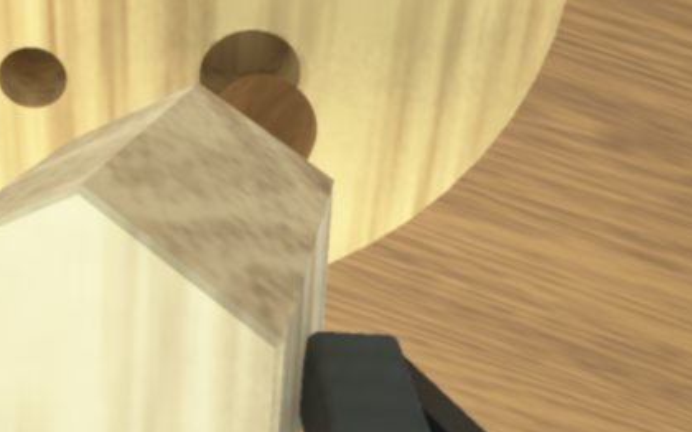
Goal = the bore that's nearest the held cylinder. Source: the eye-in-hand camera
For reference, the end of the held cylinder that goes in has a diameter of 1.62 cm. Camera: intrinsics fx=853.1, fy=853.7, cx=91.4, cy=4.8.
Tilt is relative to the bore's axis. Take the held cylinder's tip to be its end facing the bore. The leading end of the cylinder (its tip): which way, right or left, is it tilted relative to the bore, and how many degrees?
Right, 13.2°
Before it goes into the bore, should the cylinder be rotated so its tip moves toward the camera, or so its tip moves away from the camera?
It should be rotated so its tip moves toward the camera.
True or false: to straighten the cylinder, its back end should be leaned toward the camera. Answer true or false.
false
